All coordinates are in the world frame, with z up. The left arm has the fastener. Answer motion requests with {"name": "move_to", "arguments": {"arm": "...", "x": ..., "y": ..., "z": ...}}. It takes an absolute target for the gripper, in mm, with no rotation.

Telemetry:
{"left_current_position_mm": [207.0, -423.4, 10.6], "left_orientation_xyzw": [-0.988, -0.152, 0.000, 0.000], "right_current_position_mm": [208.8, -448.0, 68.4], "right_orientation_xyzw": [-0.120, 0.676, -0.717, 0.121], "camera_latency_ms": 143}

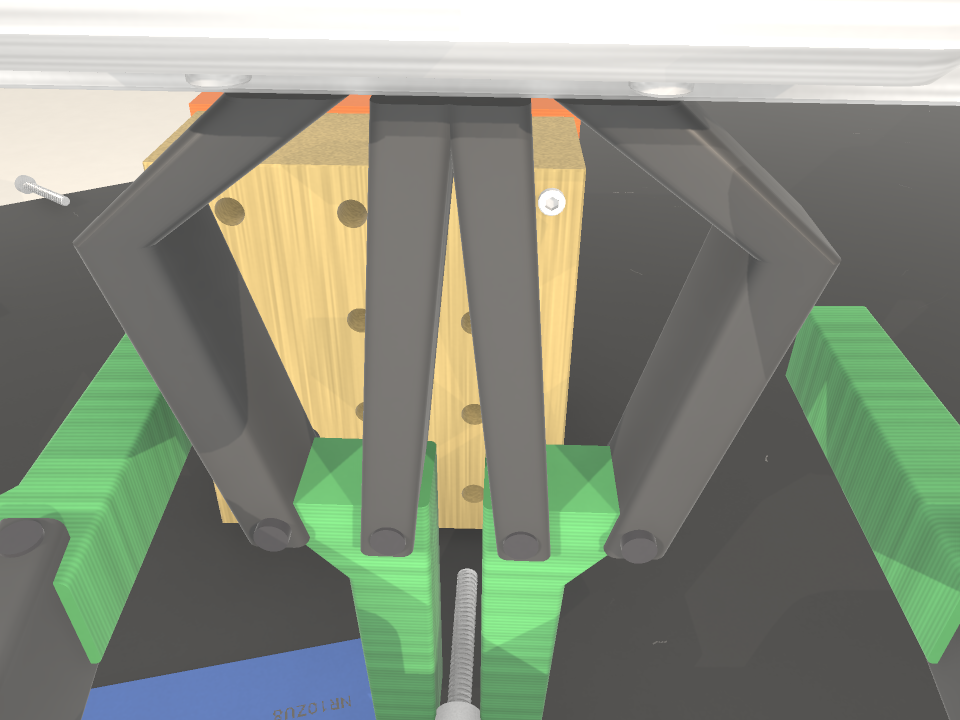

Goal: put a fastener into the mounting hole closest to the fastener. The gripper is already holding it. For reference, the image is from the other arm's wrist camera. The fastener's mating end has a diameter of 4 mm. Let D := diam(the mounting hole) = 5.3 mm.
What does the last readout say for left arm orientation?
[-0.988, -0.152, 0.000, 0.000]
